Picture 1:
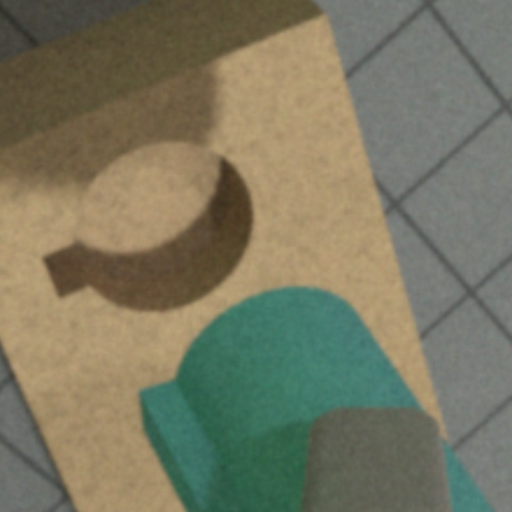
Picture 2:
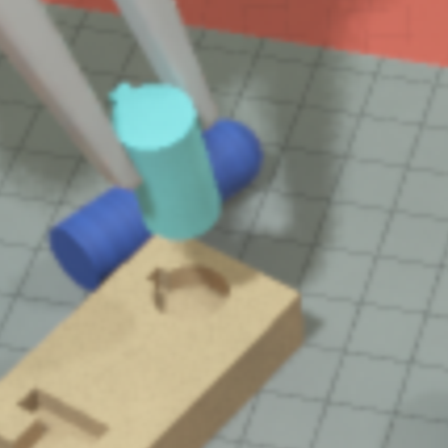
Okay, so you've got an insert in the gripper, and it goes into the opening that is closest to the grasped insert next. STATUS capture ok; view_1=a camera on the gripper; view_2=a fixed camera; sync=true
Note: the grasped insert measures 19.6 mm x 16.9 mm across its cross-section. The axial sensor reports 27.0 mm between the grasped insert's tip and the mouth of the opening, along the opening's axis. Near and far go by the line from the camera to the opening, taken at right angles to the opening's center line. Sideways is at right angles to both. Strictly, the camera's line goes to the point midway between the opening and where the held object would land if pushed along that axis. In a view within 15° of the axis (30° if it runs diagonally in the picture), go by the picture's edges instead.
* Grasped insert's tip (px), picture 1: [271, 371]
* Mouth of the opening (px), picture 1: [164, 229]
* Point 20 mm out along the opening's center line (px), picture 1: [233, 331]
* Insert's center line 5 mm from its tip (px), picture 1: [295, 409]
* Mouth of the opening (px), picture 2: [191, 293]
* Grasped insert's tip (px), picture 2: [181, 209]
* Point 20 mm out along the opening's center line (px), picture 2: [182, 229]
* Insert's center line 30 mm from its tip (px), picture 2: [153, 118]
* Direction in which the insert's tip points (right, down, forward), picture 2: [0.03, 0.51, 0.86]
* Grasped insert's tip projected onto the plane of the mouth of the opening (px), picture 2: [192, 295]
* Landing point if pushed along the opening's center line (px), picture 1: [173, 228]
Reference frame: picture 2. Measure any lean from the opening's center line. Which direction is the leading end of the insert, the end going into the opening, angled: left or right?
right
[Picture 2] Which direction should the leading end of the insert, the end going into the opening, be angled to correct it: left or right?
left
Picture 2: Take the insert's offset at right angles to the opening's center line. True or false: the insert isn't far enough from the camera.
True
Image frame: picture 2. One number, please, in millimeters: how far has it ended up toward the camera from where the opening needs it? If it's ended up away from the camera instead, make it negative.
+0.8 mm
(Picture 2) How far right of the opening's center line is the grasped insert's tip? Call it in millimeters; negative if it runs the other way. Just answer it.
0.4
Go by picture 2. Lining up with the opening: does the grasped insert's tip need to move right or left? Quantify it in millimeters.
Left, 0.4 mm
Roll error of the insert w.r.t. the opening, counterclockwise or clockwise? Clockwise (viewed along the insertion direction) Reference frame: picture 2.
Clockwise
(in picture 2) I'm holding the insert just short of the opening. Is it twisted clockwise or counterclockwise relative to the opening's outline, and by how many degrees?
Clockwise, 11 degrees.
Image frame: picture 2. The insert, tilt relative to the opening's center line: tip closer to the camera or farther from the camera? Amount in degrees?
Farther, 7°
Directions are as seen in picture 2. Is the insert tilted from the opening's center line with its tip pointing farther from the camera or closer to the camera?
Farther
